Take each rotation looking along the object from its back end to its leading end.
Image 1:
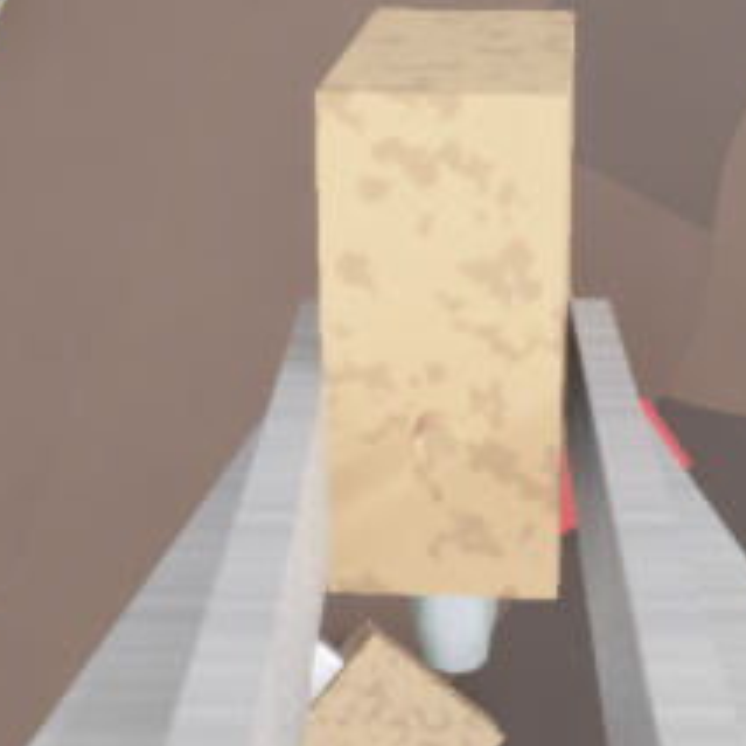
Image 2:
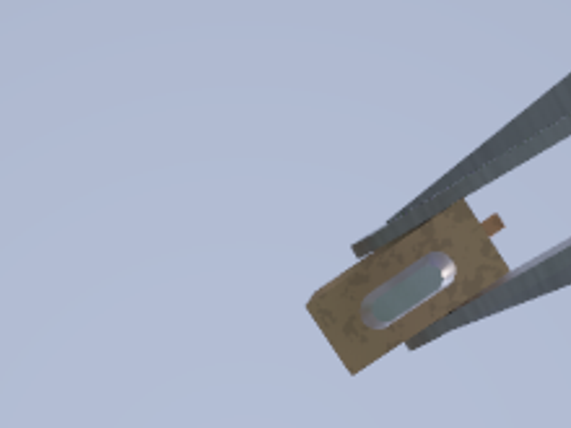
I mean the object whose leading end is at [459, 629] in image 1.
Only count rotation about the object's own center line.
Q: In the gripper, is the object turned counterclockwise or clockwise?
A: clockwise
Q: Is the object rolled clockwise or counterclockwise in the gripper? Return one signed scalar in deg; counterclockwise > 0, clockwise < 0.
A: -4
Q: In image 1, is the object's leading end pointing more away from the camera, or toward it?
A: away
